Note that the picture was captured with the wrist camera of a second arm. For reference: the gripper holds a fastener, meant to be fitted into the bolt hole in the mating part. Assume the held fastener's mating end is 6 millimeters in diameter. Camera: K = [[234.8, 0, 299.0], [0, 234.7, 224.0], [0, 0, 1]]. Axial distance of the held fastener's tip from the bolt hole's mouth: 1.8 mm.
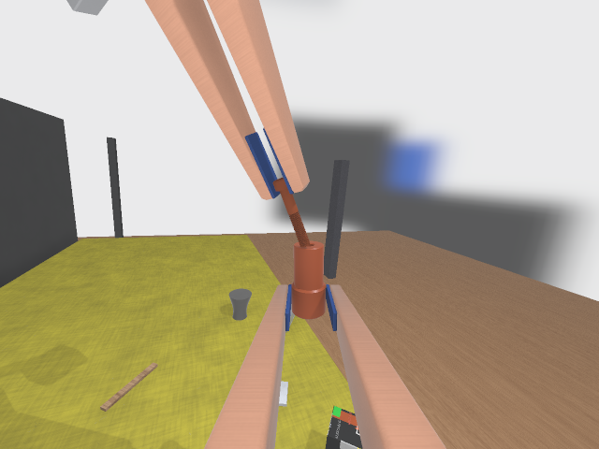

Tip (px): (305, 244)
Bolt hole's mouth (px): (308, 244)
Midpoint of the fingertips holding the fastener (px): (286, 192)
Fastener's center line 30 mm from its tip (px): (286, 194)
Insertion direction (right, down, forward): [0.00, 0.98, 0.18]
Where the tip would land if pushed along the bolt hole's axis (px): (305, 247)
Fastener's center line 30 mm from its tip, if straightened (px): (305, 190)

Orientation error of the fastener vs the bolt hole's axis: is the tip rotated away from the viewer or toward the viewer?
Away

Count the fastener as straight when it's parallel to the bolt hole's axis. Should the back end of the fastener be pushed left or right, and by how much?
Right, 19°

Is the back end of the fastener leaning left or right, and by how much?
Left, 19°
